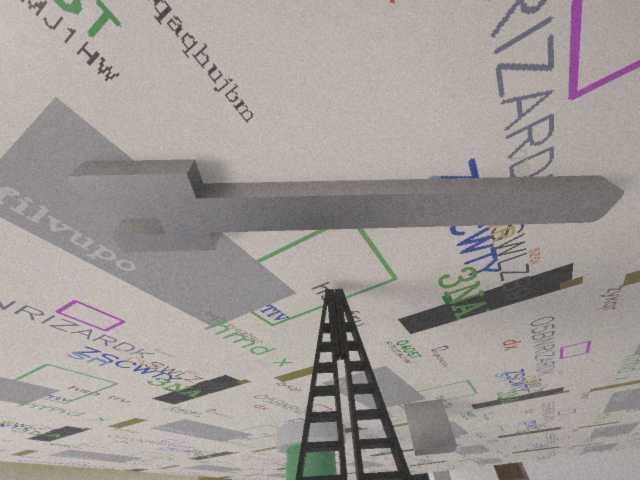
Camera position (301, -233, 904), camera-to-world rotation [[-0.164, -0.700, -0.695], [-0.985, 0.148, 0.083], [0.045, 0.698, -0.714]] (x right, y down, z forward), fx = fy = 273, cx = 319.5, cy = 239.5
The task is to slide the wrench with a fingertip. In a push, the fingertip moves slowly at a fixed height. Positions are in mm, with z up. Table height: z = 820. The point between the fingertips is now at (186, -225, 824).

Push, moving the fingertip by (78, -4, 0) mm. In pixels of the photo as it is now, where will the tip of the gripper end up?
(313, 147)

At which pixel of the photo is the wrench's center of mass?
(339, 205)

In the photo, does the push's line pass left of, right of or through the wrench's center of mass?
Left of it

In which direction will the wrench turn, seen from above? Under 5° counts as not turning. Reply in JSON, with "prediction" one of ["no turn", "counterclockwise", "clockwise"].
{"prediction": "clockwise"}
